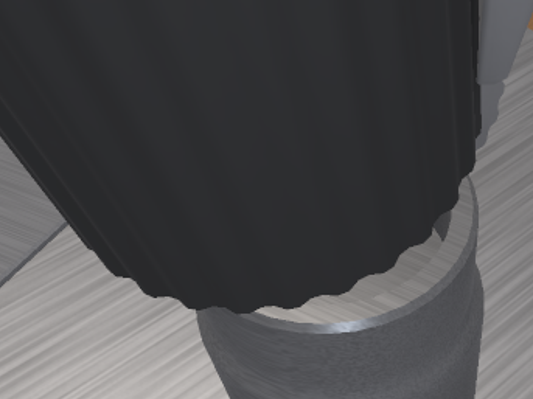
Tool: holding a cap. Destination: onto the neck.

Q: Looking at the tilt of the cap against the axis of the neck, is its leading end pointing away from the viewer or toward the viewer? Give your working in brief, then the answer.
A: Leading end at (269, 133)
10 mm back along its center line: (228, 20)
If it were straight, that would be at (241, 16)
The difference has a component of 2.3 px toward the viewer
At about 7.95 px/mm, that's 2.3 / 7.95 = 0.3 mm
Its tail end leans asin(0.3 / 10) = 2° that way, so its leading end points away from the viewer
=> away
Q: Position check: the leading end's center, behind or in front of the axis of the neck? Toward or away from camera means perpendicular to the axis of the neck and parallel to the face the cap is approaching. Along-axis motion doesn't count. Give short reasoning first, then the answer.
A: Leading end at (269, 133), neck at (326, 203)
Gap along the axis ≈ 9.4 mm
Pushed straight on, it lands at (288, 216)
Its miss has a component of 7.7 px toward the viewer
Scale that way ≈ 6.73 px/mm
Offset = 7.7 / 6.73 = 1.1 mm
=> in front
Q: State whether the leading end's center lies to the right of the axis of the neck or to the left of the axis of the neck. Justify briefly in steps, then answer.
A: Leading end at (269, 133), neck at (326, 203)
Gap along the axis ≈ 9.4 mm
Pushed straight on, it lands at (288, 216)
Its miss has a component of 39.3 px to the left
Scale that way ≈ 8.88 px/mm
Offset = 39.3 / 8.88 = 4.4 mm
=> left
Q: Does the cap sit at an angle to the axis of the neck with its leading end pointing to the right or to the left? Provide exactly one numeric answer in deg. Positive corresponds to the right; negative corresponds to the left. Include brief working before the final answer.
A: Leading end at (269, 133)
10 mm back along its center line: (228, 20)
If it were straight, that would be at (241, 16)
The difference has a component of 13.2 px to the left
At about 12.05 px/mm, that's 13.2 / 12.05 = 1.1 mm
Its tail end leans asin(1.1 / 10) = 6° that way, so its leading end points to the right
=> 6
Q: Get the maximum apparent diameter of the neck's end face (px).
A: 297
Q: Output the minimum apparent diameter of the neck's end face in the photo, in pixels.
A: 222
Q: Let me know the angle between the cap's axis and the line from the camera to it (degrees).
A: 53
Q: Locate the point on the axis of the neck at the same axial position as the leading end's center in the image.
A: (311, 120)
